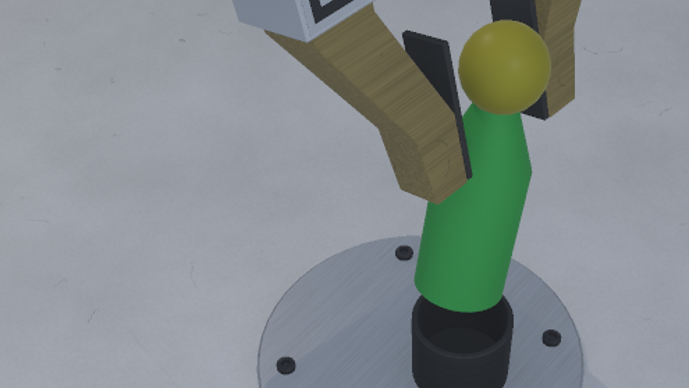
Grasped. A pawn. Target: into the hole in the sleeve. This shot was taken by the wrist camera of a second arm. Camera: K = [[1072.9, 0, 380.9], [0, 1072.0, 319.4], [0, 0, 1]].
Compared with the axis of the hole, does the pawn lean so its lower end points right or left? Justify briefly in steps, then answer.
Lower end at [458, 286]
50 mm back along its center line: [499, 90]
If it were straight, that would be at [466, 123]
The difference has a component of 32.4 px right
At about 4.96 px/mm, that's 32.4 / 4.96 = 6.5 mm
Its upper end leans asin(6.5 / 50) = 7° that way, so its lower end points left
So: left

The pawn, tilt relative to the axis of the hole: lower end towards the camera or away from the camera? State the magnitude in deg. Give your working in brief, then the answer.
Lower end at [458, 286]
50 mm back along its center line: [499, 90]
If it were straight, that would be at [466, 123]
The difference has a component of 42.2 px away from the camera
At about 3.26 px/mm, that's 42.2 / 3.26 = 12.9 mm
Its upper end leans asin(12.9 / 50) = 15° that way, so its lower end points towards the camera
So: 15 degrees towards

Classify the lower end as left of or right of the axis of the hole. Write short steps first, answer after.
Lower end at [458, 286], hole at [462, 316]
Gap along the axis ≈ 13.1 mm
Pushed straight in, it lands at [456, 321]
Its miss has a component of 6.0 px left
Scale that way ≈ 4.1 px/mm
Offset = 6.0 / 4.1 = 1.5 mm
So: left

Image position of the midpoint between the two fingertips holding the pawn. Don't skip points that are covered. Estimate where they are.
[490, 142]

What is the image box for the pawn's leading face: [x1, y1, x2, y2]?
[416, 262, 500, 312]

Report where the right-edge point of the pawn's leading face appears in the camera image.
[500, 293]

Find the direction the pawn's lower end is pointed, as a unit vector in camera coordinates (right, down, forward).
[-0.13, 0.79, 0.60]

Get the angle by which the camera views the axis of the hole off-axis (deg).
39
